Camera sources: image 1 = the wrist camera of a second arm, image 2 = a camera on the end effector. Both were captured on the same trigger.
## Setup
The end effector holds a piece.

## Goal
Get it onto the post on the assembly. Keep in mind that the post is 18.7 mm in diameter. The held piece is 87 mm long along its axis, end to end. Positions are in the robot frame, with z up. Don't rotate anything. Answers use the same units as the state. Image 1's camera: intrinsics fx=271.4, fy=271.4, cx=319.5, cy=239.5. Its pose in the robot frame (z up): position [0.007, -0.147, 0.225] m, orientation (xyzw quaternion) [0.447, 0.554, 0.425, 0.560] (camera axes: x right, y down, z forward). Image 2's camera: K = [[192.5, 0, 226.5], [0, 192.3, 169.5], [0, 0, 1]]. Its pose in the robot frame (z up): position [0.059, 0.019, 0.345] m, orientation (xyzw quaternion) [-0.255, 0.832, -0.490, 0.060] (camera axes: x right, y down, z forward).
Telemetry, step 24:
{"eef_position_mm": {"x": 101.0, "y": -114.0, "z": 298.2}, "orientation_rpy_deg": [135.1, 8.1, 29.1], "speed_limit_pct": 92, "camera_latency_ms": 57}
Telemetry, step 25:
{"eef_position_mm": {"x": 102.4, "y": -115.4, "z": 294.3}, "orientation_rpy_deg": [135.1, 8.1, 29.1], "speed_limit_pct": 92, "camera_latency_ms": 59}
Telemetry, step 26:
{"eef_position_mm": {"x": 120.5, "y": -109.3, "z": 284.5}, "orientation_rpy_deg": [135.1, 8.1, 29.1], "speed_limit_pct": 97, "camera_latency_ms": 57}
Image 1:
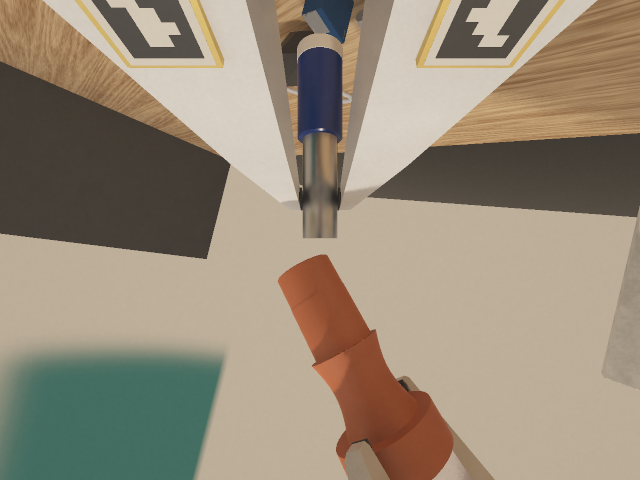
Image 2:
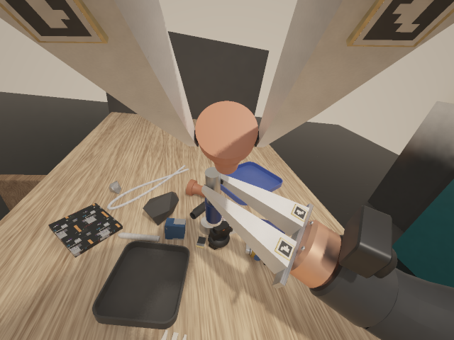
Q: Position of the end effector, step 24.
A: {"x": 101.0, "y": -114.0, "z": 298.2}

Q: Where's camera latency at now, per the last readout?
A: 57 ms

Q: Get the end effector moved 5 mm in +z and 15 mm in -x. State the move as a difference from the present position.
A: {"x": -15.0, "y": 0.0, "z": 5.0}
